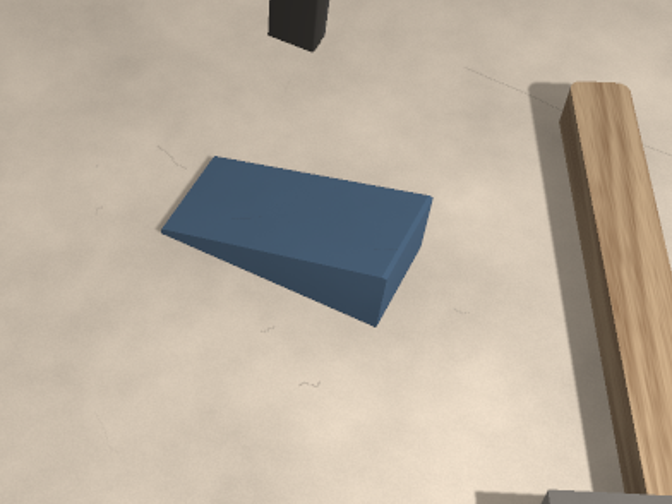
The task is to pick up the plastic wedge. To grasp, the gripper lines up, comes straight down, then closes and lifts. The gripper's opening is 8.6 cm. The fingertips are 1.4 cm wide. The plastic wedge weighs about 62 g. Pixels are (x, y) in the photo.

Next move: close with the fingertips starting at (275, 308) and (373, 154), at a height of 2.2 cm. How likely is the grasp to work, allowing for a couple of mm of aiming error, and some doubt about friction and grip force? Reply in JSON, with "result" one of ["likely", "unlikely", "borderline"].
{"result": "borderline"}
